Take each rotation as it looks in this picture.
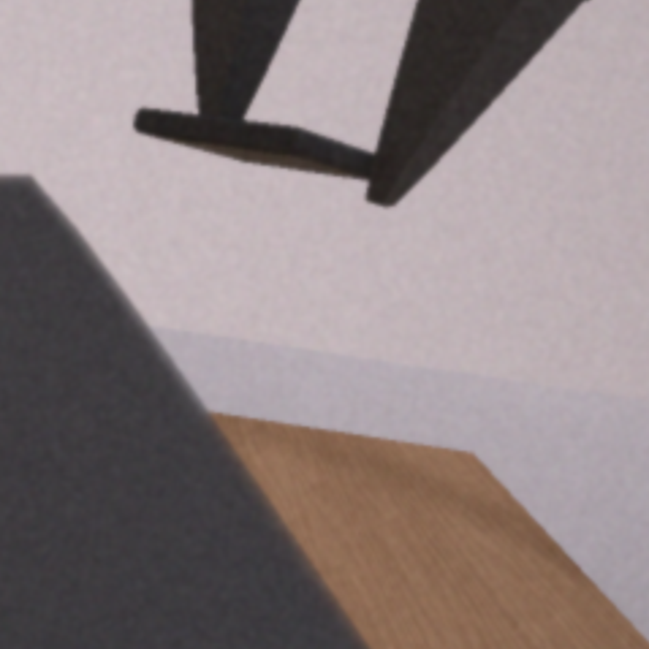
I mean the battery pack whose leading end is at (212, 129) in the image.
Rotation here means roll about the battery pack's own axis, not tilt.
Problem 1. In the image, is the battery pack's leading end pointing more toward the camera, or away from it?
Toward

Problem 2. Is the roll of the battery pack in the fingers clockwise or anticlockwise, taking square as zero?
Anticlockwise
